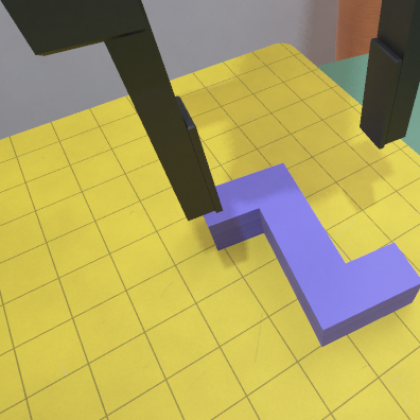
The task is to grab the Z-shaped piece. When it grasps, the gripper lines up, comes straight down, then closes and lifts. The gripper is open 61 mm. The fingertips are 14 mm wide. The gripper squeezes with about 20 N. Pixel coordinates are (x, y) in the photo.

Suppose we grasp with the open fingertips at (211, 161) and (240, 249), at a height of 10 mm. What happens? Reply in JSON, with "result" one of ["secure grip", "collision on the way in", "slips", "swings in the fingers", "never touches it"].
{"result": "secure grip"}
